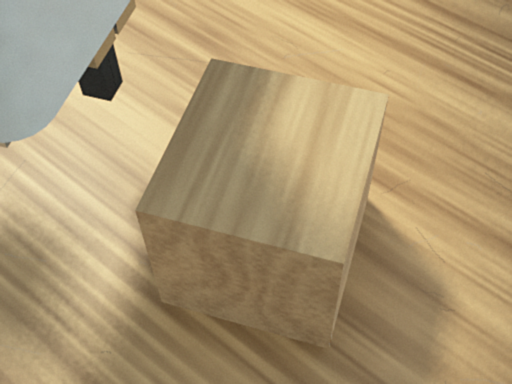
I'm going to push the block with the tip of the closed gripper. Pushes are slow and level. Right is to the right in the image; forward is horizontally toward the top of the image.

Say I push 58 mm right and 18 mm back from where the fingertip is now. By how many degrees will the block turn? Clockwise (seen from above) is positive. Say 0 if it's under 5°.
18
